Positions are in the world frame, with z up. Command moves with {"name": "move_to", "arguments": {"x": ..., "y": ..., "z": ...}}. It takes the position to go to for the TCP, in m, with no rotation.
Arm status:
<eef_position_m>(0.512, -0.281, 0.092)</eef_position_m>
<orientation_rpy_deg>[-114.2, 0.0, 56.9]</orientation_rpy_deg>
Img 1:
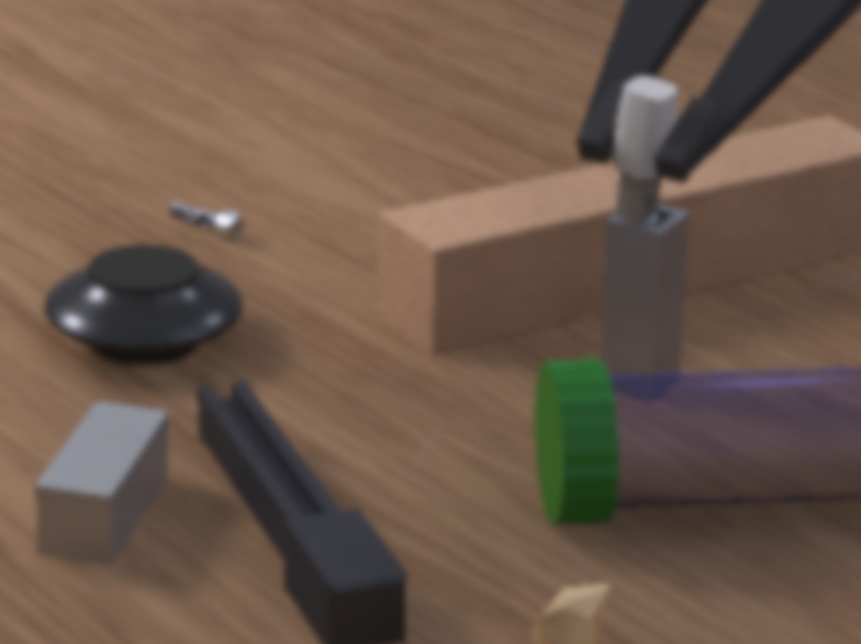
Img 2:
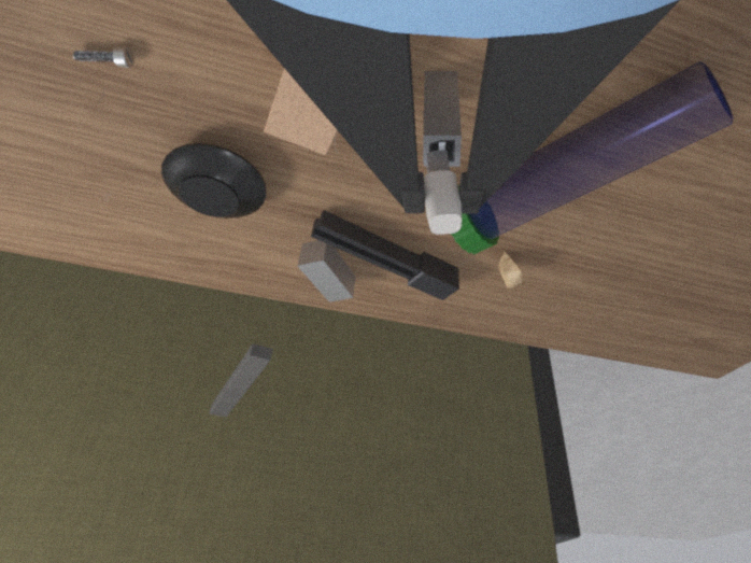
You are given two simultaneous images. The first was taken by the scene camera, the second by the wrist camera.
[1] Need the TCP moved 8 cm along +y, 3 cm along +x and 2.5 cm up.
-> {"name": "move_to", "arguments": {"x": 0.542, "y": -0.201, "z": 0.117}}
